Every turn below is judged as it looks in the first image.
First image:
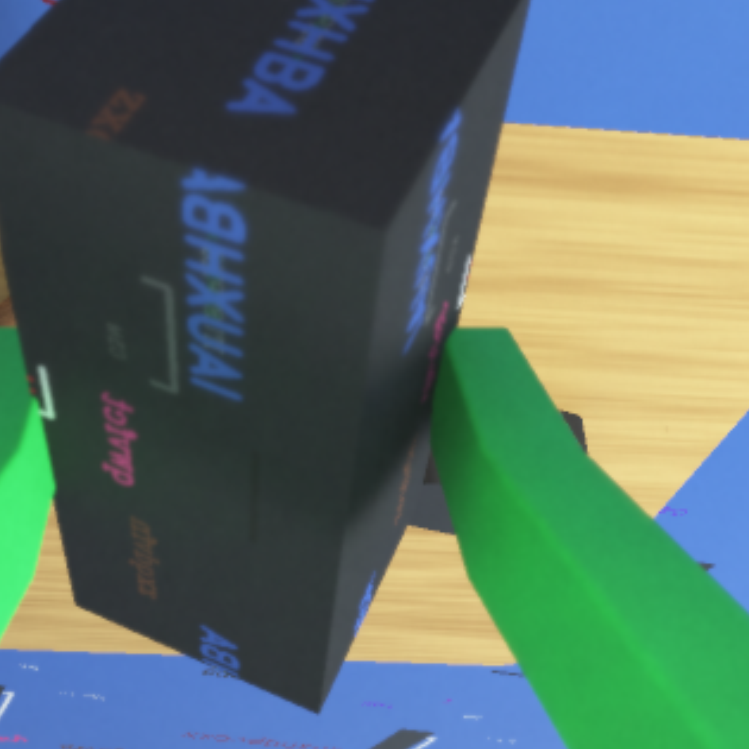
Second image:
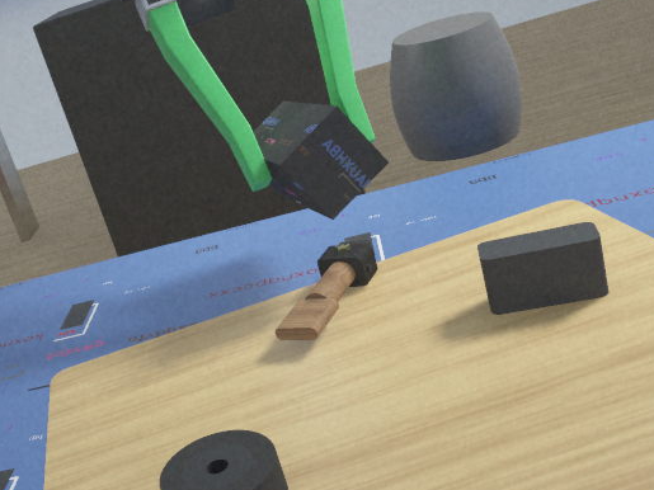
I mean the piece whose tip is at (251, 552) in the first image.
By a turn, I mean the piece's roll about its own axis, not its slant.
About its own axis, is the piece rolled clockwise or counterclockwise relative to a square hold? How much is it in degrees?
25.9° clockwise
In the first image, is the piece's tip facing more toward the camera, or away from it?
Away
